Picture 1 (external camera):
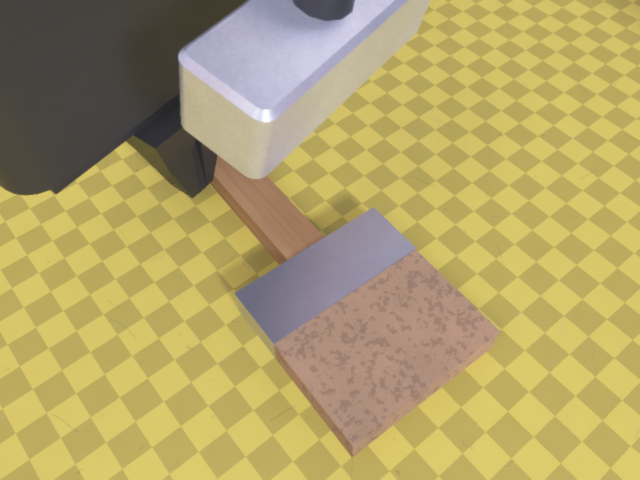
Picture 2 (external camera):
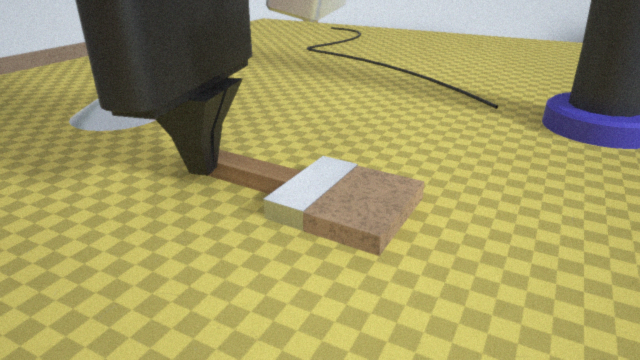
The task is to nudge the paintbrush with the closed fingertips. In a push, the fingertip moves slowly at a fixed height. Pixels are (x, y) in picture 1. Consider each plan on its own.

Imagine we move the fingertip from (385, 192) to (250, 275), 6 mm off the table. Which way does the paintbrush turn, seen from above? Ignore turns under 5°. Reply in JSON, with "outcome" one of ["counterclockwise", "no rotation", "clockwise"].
{"outcome": "counterclockwise"}

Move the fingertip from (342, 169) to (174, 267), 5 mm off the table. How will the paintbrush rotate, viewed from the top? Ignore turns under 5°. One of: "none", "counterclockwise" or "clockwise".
counterclockwise

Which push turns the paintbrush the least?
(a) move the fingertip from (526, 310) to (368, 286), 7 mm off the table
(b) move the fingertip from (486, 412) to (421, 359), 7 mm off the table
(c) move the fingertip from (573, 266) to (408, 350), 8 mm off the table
(b)

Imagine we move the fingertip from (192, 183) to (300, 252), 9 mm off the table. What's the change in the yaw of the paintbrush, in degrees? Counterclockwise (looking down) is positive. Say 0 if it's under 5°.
-13

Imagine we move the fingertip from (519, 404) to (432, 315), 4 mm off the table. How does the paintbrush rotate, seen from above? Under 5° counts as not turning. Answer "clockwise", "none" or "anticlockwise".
anticlockwise
